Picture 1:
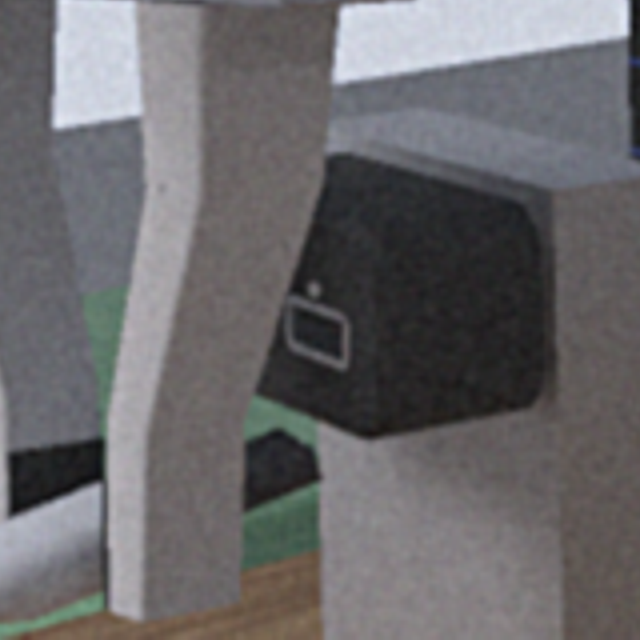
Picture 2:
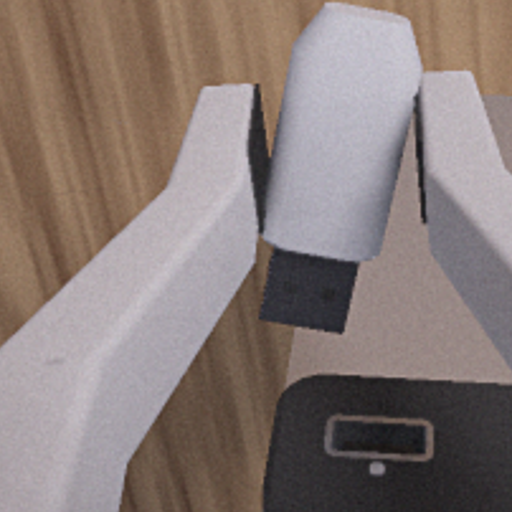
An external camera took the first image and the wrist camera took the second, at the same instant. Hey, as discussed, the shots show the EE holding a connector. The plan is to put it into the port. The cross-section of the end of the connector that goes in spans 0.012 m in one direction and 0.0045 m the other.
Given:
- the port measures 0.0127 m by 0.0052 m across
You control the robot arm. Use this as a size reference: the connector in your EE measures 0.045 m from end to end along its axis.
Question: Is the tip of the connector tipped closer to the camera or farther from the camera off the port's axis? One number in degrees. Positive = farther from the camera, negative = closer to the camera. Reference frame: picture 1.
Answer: -15
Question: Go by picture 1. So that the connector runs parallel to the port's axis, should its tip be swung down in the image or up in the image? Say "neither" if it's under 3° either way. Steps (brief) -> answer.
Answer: Tip at [302, 452]
30 mm back along its center line: [78, 546]
If it were straight, that would be at [86, 496]
The difference has a component of 48.8 px down in the image
At about 8.68 px/mm, that's 48.8 / 8.68 = 5.6 mm
Its back end leans asin(5.6 / 30) = 11° that way, so its tip points up in the image
Answer: Down
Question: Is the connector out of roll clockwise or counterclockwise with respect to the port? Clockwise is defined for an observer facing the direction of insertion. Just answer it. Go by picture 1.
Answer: Counterclockwise
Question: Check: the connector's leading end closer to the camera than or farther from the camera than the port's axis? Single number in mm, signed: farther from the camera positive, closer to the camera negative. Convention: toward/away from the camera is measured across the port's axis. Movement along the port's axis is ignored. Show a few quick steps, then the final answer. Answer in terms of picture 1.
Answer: Picture 1: tip at [302, 452], port at [317, 331]
Picture 2: tip at [301, 320], port at [379, 437]
Let g be the gap along the axis, d the offset away from picture 1's camera, and s the offset downward in picture 1
s ≈ 14.1 mm
In picture 1 it looks 4.4 mm out along the axis: 0.86 g + 0.51 d - 0.01 s = 4.4
In picture 2 it looks -11.2 mm across the axis (right is positive): 0.96 d - 0.27 s = -11.2
Solving: g = 9.8 mm, d = -7.7 mm
Answer: -7.7
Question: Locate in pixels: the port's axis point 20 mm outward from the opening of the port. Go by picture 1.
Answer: [181, 356]
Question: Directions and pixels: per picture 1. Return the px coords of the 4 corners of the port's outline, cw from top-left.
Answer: [290, 301], [343, 321], [344, 362], [291, 341]
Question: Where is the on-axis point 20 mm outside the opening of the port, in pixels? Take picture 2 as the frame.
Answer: [381, 324]
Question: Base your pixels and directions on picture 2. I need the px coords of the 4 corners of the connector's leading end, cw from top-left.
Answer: [259, 305], [343, 319], [343, 335], [258, 320]
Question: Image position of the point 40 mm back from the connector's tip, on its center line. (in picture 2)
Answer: [359, 49]
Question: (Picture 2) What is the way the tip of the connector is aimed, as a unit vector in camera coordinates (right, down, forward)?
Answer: [-0.20, 0.95, 0.23]
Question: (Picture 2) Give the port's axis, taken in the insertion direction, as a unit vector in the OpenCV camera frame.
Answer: [0.00, 0.88, 0.47]
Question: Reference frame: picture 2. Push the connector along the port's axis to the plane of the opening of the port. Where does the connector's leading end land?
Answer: [302, 372]
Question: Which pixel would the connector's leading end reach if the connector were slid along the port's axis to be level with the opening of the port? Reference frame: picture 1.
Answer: [369, 439]
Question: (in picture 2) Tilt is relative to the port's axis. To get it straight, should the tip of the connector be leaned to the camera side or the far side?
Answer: Lean it 14° to the far side.
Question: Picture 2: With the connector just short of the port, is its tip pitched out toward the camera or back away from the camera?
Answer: Out toward the camera
